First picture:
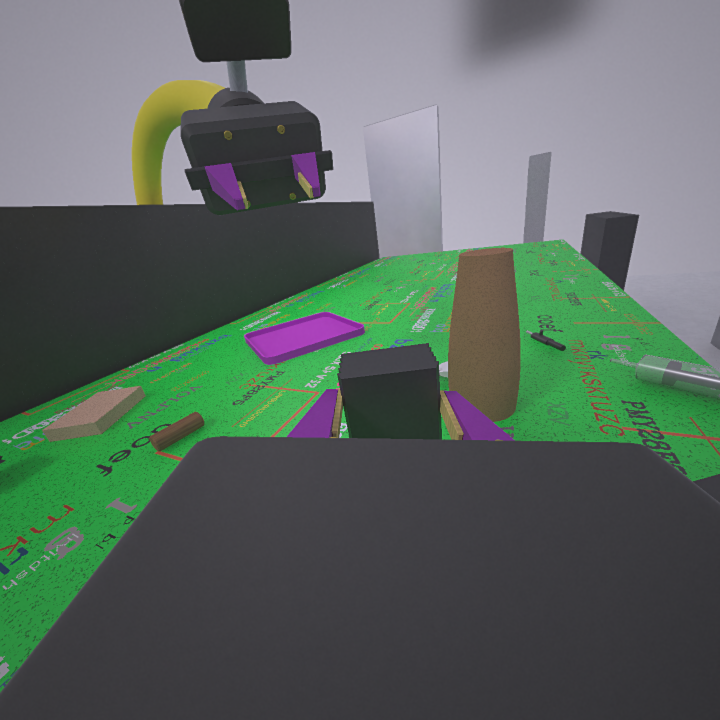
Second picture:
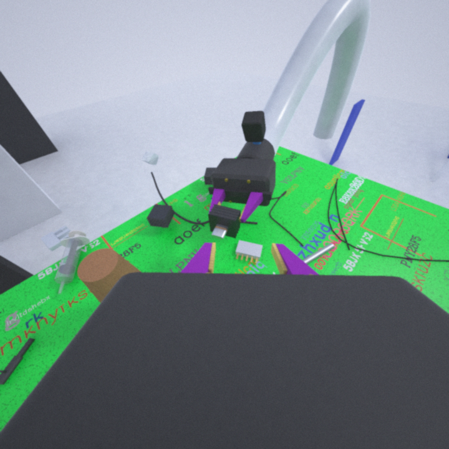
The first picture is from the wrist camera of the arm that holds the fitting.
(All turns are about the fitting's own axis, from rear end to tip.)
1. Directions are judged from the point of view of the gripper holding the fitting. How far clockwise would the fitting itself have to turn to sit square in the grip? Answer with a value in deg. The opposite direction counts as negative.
8

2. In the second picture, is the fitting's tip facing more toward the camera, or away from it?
Toward

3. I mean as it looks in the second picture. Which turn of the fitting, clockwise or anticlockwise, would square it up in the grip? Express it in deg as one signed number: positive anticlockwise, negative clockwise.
8

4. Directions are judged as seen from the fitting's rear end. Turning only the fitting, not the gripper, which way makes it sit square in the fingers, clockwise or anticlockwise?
Clockwise

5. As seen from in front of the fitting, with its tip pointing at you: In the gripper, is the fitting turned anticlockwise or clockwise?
Clockwise
